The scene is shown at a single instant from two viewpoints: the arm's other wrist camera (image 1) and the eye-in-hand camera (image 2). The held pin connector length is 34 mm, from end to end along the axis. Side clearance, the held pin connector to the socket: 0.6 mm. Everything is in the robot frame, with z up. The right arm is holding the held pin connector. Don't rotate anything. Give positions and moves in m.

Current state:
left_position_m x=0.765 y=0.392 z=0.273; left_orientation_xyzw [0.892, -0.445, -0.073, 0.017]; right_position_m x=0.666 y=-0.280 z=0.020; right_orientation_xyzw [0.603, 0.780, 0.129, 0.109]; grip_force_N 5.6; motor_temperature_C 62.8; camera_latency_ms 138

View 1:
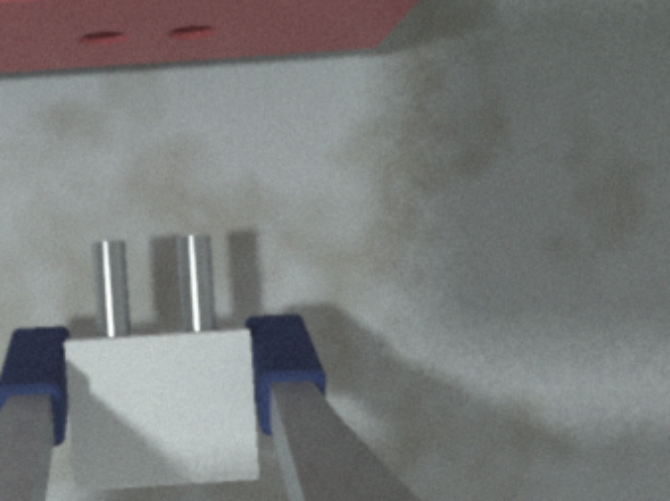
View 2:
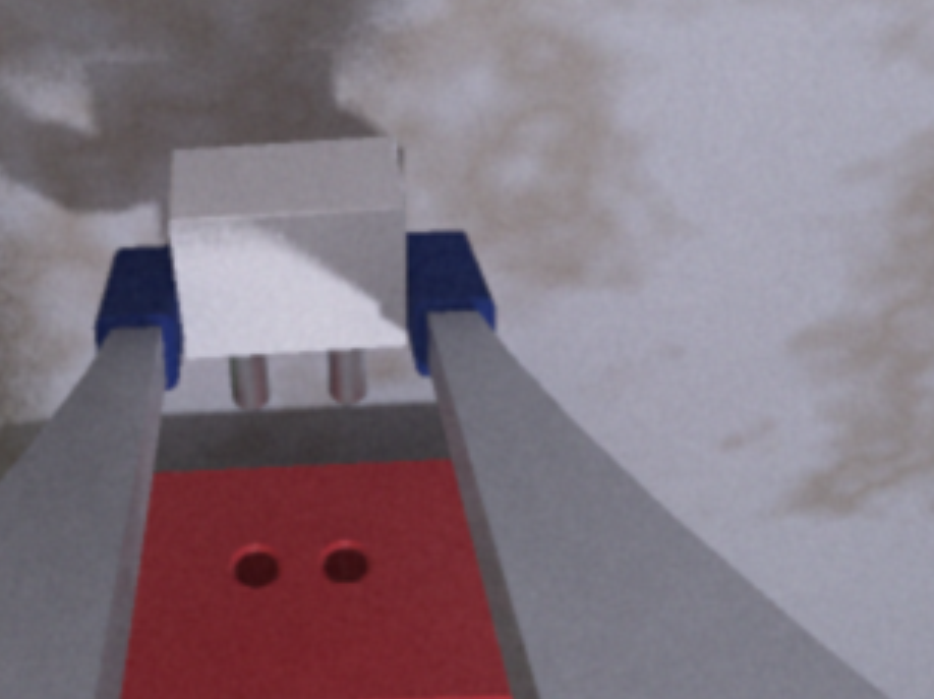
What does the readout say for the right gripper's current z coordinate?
0.020 m
